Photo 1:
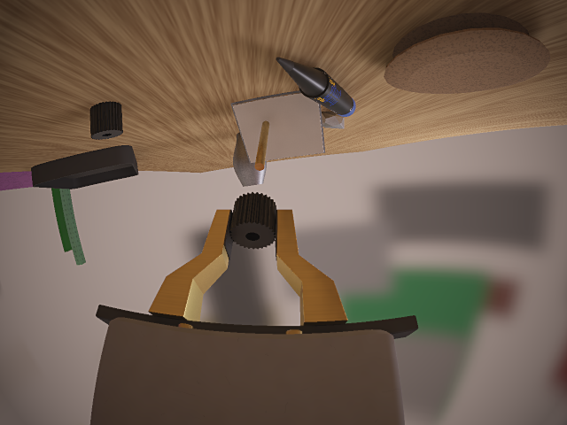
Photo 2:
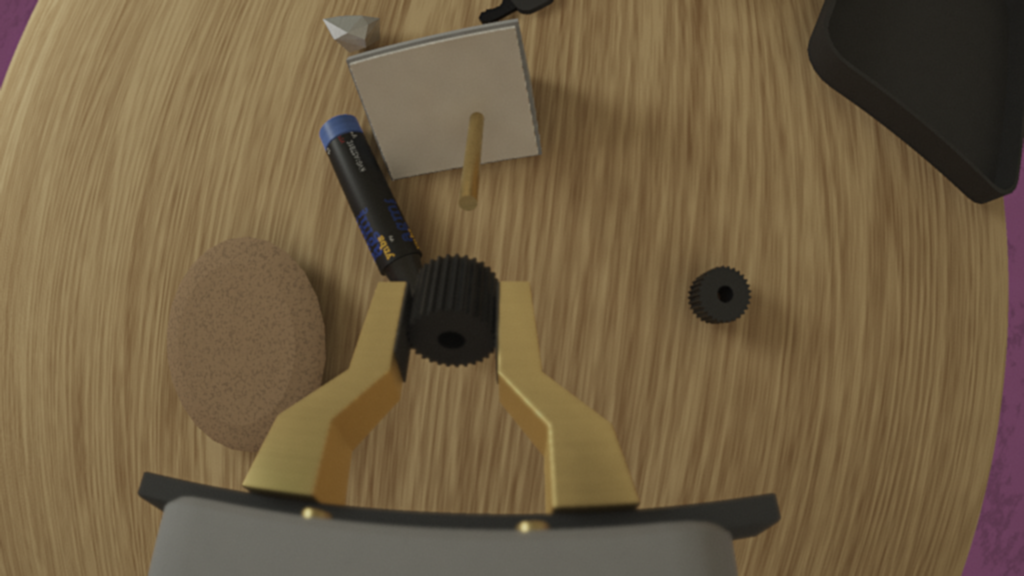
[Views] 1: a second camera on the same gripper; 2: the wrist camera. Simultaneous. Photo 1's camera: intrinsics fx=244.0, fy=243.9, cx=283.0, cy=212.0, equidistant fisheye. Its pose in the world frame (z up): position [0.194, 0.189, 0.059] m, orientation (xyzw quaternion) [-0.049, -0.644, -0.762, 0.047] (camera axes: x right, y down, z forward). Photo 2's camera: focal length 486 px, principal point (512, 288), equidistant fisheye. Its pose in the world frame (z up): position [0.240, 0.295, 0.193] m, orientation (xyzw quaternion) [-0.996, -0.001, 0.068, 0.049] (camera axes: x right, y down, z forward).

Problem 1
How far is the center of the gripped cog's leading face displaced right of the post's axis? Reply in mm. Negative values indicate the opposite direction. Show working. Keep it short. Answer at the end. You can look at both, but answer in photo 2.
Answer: Leading end at (457, 285), post at (467, 203)
Gap along the axis ≈ 34.0 mm
Pushed straight on, it lands at (465, 204)
Its miss has a component of 2.2 px left
Scale that way ≈ 3.29 px/mm
Offset = 2.2 / 3.29 = 0.7 mm
Answer: -0.7
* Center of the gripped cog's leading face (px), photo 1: (255, 207)
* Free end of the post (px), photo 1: (259, 166)
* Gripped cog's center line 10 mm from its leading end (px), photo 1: (253, 222)
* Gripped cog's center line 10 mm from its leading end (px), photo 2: (454, 314)
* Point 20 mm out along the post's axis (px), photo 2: (463, 247)
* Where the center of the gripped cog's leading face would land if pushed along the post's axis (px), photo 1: (260, 166)
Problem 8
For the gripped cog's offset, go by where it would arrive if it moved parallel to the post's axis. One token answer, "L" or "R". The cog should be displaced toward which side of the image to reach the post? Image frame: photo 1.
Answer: L
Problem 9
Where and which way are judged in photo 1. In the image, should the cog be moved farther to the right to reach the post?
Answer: No
